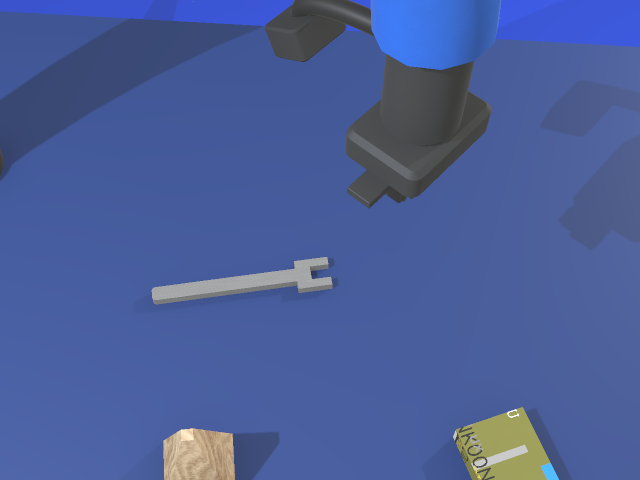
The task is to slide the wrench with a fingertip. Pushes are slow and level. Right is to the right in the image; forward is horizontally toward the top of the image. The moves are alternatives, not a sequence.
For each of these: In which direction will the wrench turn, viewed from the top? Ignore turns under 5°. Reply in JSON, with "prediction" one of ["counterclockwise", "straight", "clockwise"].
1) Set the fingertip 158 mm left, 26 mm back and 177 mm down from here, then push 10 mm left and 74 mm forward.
{"prediction": "clockwise"}
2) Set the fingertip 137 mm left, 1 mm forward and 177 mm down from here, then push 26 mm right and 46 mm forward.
{"prediction": "clockwise"}
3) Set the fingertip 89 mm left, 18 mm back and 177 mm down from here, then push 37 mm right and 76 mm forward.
{"prediction": "counterclockwise"}
